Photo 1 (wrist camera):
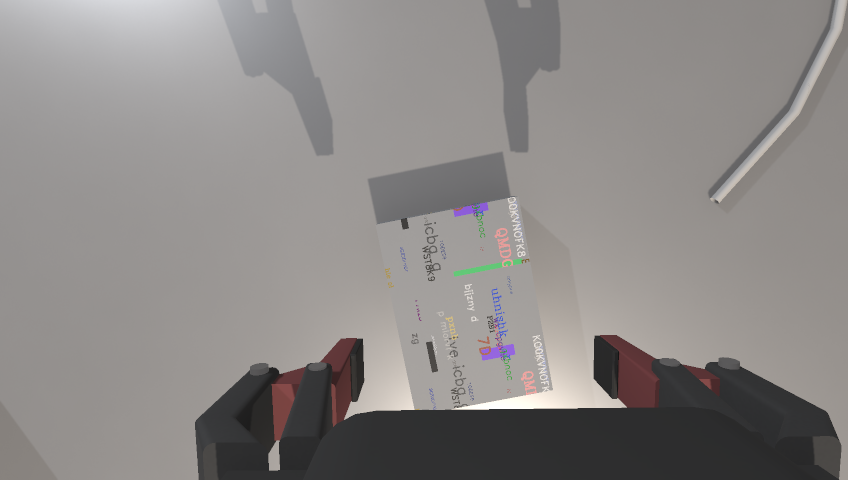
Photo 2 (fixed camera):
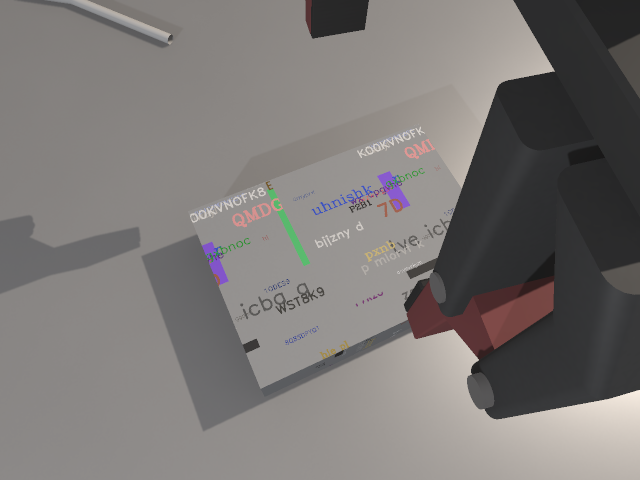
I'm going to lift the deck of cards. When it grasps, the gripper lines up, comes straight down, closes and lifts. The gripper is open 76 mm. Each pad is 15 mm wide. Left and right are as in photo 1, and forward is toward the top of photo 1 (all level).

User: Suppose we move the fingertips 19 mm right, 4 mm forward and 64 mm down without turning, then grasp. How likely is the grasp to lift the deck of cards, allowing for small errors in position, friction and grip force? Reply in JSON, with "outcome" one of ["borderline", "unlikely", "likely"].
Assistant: {"outcome": "unlikely"}
